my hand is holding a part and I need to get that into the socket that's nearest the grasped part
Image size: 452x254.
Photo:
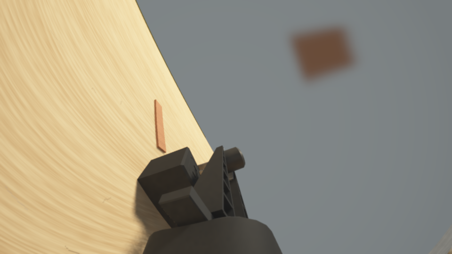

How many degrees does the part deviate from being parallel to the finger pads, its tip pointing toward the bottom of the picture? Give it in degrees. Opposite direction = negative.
-9
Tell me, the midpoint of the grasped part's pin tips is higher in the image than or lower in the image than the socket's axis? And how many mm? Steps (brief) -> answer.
Tip at (199, 170), socket at (194, 171)
Gap along the axis ≈ 4.1 mm
Pushed straight in, it lands at (195, 172)
Its miss has a component of 0.8 px toward the bottom of the picture
Scale that way ≈ 1.03 px/mm
Offset = 0.8 / 1.03 = 0.8 mm
=> Lower, 0.8 mm
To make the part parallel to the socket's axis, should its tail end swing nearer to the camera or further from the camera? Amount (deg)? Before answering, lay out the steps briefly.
If it were straight, the part would be seen about 76° from end-on
It's seen about 86° from end-on
Its tail end leans 86 - 76 = 10° further from the camera, so its tip points nearer to the camera
=> Nearer, 10°
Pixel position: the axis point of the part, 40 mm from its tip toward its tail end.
(238, 157)
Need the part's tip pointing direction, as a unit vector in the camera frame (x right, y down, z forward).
[-0.94, 0.31, -0.15]
